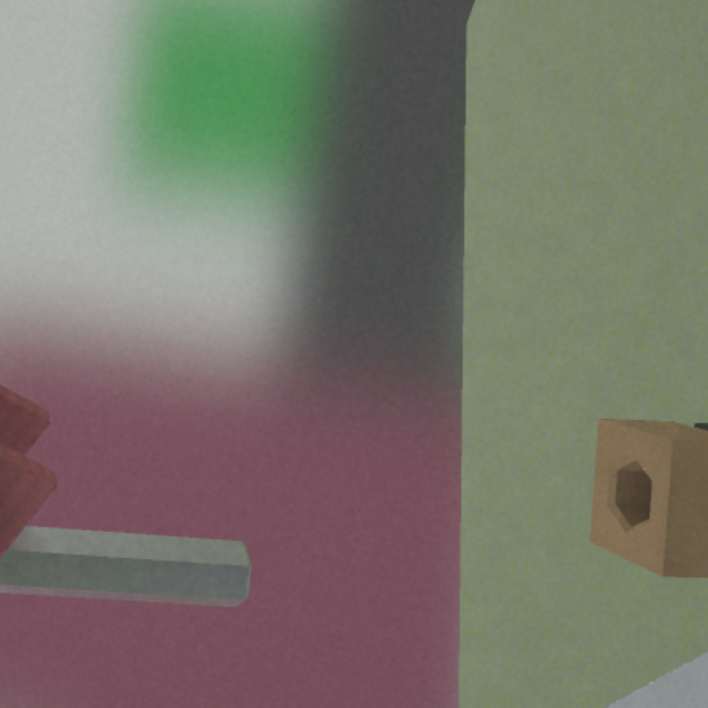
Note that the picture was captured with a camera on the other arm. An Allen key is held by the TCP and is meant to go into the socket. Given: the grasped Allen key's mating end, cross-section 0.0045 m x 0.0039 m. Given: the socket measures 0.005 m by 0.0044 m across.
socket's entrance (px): [628, 493]

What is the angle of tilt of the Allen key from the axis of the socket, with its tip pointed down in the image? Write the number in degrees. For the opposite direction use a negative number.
2

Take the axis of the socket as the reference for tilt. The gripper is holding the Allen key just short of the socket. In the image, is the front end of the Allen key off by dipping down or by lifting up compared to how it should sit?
down

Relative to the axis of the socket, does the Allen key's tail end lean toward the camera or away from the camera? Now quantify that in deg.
toward, 1°

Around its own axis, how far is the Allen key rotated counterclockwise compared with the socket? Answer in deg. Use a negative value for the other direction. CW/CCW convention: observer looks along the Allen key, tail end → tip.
0
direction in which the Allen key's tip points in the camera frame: [0.98, 0.11, 0.16]
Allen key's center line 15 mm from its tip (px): [23, 560]
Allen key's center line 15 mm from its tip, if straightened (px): [22, 569]

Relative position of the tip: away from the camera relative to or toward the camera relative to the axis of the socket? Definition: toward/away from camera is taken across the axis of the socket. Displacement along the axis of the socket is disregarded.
toward
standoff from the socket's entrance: 0.0300 m
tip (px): [242, 574]
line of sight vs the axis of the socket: 56°
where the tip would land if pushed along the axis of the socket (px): [645, 584]
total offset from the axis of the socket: 0.0065 m
